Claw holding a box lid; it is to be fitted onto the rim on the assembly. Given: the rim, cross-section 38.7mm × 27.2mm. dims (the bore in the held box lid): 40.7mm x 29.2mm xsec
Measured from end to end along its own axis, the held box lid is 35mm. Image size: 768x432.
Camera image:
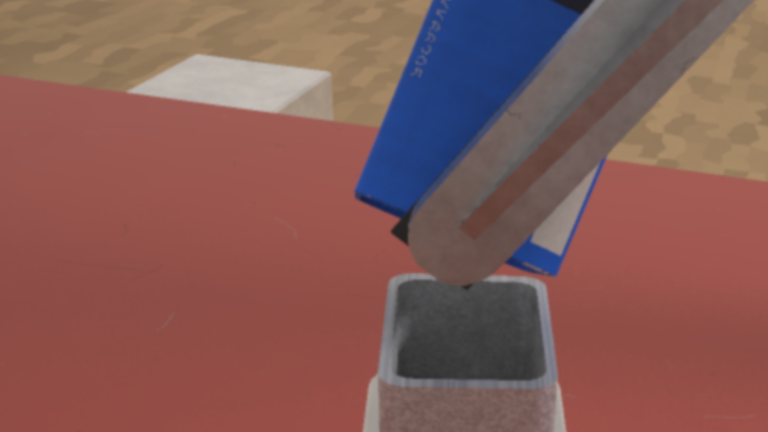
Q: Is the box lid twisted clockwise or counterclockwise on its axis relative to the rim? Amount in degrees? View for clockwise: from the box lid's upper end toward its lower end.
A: 0°
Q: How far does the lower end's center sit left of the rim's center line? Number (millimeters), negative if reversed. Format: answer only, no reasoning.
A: 3
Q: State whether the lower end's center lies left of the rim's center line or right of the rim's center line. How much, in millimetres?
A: 3 mm left
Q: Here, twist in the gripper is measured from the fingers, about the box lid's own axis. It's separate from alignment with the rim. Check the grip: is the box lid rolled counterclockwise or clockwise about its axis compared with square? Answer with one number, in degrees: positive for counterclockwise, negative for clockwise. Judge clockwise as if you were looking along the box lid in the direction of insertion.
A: -5
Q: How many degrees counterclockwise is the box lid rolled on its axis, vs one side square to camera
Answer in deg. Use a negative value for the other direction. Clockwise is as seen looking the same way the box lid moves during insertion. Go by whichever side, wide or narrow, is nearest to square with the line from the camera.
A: 4
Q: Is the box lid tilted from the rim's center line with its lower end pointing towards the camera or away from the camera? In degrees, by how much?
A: 26° towards
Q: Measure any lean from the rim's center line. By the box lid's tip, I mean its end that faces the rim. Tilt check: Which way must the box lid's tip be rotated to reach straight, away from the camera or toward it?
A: The tip must be rotated 26° away from the camera.
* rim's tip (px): (468, 326)
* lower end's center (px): (448, 235)
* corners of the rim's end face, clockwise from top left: (389, 272), (544, 277), (559, 389), (376, 386)
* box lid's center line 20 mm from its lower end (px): (497, 116)
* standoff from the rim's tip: 16 mm
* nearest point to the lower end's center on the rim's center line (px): (470, 237)
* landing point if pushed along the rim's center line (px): (446, 325)
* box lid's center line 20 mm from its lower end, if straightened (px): (449, 110)
